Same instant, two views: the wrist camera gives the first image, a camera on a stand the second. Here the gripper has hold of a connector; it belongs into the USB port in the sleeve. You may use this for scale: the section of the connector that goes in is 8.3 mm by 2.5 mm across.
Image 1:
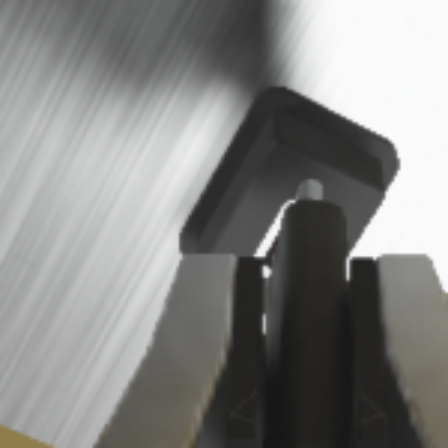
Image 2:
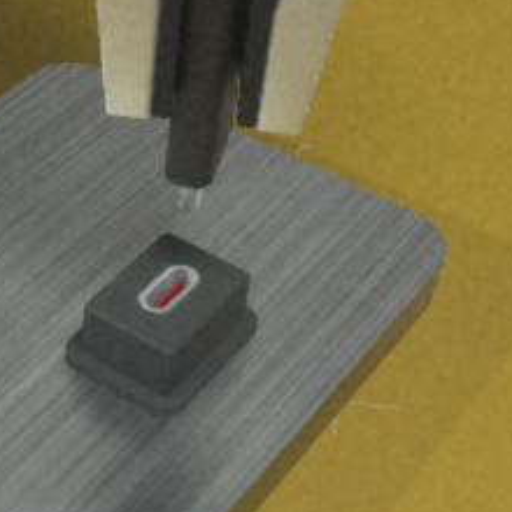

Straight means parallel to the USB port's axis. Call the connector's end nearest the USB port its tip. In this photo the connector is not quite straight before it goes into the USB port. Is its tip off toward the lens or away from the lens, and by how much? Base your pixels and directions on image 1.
Toward the lens, 9°

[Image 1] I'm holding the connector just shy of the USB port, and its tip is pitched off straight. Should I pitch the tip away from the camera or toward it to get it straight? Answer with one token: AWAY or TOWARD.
AWAY

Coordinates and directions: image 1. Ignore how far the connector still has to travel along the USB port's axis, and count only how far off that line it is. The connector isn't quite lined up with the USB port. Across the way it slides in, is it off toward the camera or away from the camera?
toward

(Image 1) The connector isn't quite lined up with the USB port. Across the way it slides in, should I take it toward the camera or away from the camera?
away

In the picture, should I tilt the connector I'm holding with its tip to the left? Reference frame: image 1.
Yes

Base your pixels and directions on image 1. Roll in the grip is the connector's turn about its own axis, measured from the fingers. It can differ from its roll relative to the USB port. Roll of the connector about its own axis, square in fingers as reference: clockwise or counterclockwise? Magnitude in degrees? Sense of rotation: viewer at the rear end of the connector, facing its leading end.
10° clockwise

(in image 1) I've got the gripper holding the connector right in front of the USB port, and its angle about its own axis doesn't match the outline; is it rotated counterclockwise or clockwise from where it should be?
It's rotated 18° counterclockwise from where it should be.
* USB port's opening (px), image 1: (289, 238)
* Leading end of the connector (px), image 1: (305, 211)
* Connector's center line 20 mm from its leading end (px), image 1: (305, 337)
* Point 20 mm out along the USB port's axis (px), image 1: (292, 331)
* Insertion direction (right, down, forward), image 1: [-0.02, -0.53, 0.85]
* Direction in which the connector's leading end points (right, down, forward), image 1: [0.00, -0.66, 0.75]
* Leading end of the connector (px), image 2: (193, 190)
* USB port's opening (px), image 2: (169, 288)
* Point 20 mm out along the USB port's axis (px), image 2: (186, 167)
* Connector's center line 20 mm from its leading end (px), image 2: (207, 77)
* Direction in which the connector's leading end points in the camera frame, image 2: [0.00, 0.65, 0.76]
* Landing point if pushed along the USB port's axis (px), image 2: (185, 249)
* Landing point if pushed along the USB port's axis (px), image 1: (302, 169)

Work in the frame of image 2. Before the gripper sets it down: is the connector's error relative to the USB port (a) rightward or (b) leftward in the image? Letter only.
a

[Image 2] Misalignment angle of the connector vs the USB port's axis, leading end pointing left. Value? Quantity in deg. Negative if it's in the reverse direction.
-1
